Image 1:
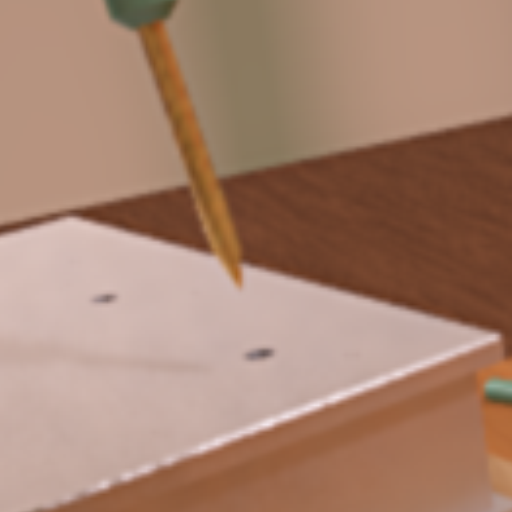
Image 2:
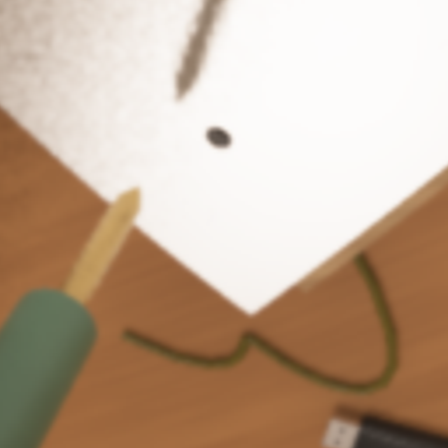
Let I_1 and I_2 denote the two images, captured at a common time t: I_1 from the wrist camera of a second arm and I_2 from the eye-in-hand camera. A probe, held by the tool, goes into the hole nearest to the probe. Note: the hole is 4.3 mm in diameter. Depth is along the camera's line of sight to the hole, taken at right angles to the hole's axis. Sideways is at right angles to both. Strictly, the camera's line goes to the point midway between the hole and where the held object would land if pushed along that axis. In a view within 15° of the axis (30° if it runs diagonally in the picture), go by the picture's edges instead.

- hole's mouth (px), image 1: (259, 354)
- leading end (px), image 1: (240, 288)
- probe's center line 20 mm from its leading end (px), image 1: (190, 142)
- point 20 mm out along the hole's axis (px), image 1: (235, 214)
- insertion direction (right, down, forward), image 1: [0.13, 0.95, 0.28]
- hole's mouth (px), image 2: (218, 138)
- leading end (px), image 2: (138, 186)
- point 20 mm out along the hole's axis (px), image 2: (175, 221)
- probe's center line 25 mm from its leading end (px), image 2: (87, 272)
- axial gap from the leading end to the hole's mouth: 12.0 mm
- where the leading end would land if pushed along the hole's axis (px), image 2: (166, 139)
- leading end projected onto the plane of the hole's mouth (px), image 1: (255, 373)
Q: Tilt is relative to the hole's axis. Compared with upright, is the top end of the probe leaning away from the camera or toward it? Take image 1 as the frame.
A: away
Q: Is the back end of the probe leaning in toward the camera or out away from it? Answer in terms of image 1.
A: away
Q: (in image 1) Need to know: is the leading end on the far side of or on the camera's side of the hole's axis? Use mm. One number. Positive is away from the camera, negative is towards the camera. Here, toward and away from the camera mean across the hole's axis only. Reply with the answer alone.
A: -7.9
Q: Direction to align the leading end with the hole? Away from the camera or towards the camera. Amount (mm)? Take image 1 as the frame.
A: 7.9 mm away
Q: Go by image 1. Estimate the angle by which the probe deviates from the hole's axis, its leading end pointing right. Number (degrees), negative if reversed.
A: 9
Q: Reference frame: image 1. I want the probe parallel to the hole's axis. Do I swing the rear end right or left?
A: right
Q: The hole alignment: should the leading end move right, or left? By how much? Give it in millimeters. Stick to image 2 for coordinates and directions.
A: 6.1 mm right
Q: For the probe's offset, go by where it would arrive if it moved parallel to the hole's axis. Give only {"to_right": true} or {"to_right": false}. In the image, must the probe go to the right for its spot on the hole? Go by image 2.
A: {"to_right": true}
